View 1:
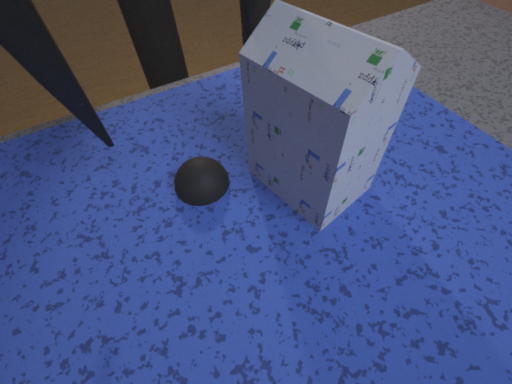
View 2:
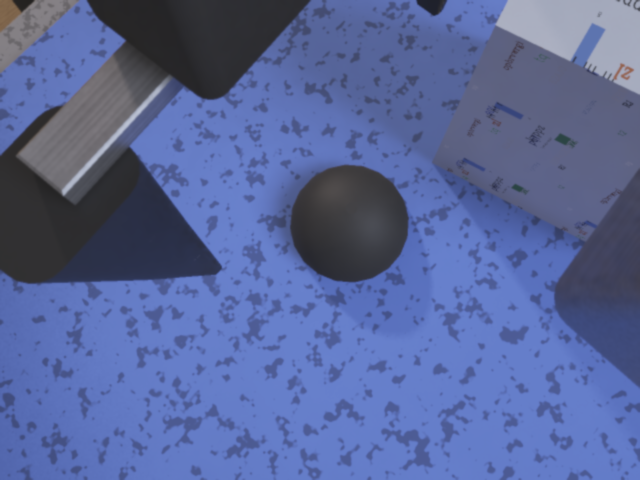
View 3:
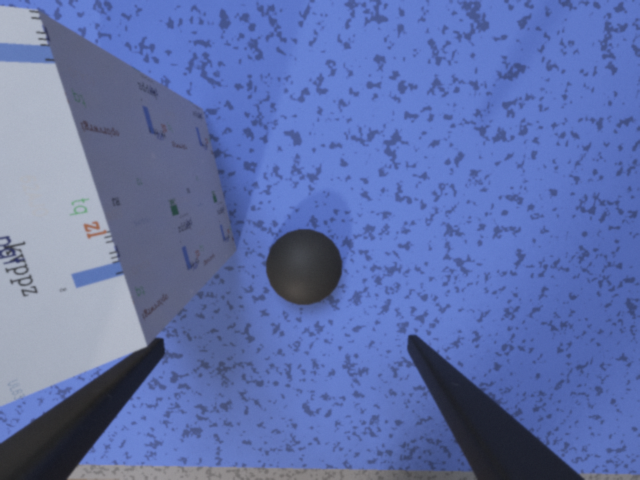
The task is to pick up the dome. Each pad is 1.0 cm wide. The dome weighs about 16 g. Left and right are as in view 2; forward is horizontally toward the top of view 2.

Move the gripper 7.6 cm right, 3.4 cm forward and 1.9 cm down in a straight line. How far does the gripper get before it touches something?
About 2.7 cm
